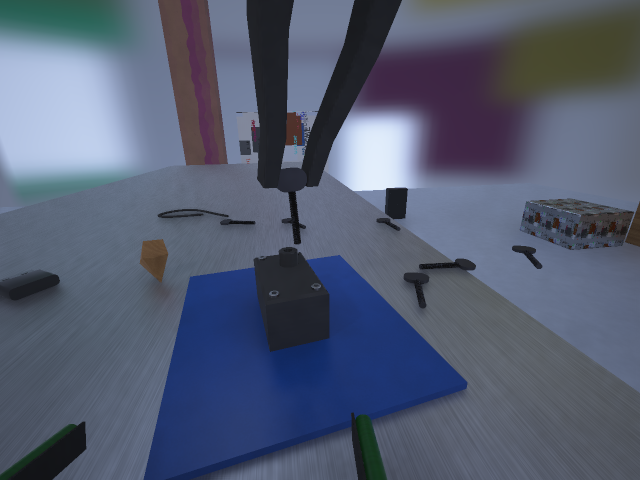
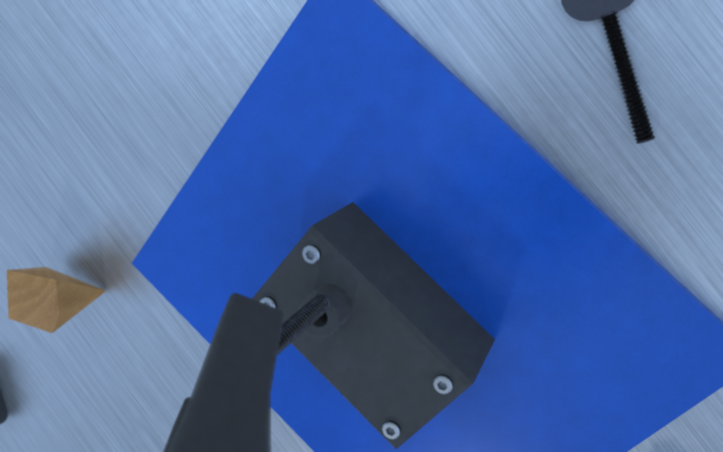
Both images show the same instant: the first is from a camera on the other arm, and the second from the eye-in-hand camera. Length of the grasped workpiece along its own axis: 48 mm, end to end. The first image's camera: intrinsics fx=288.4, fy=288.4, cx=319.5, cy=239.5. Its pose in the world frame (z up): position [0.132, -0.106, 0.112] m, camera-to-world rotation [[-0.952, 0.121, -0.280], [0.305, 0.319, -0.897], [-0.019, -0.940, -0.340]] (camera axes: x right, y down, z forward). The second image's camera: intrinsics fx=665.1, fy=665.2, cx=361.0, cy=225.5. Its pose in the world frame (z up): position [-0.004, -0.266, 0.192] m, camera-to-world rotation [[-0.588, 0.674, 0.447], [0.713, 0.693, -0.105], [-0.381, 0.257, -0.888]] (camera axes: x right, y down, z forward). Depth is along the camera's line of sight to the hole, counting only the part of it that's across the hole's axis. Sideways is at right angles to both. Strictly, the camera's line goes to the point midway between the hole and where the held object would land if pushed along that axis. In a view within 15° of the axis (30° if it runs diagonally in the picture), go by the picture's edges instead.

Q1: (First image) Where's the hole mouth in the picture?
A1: [288, 250]
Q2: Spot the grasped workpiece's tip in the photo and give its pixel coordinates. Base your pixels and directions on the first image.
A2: [297, 243]
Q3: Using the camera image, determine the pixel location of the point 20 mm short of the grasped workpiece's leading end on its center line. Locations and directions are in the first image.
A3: [294, 213]
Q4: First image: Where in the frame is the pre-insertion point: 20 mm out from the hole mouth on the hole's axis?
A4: [286, 220]
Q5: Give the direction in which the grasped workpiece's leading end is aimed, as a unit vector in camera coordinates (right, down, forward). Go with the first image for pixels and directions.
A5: [0.08, 0.93, 0.36]
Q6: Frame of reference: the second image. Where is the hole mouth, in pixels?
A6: [317, 317]
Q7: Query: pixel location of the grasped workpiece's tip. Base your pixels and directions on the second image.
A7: [322, 302]
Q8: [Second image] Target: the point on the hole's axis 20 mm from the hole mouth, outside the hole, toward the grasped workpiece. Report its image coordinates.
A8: [281, 348]
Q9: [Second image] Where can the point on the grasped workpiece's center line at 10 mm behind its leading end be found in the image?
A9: [303, 318]
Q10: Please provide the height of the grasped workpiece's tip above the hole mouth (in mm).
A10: 3.3
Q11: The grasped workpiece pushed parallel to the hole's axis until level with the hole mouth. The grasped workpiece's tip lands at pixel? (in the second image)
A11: [328, 297]
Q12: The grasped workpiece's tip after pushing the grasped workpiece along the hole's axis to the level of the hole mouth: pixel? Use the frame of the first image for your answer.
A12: [297, 248]
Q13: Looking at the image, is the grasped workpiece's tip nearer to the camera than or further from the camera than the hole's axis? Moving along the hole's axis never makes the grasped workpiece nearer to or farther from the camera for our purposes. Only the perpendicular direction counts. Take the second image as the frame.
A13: Nearer
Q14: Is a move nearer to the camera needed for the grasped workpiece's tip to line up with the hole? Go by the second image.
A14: No
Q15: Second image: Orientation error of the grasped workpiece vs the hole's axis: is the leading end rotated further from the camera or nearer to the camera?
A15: Nearer
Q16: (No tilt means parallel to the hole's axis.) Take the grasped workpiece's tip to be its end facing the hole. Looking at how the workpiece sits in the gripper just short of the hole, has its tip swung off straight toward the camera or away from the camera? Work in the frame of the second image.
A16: Its tip has swung 3° toward the camera.
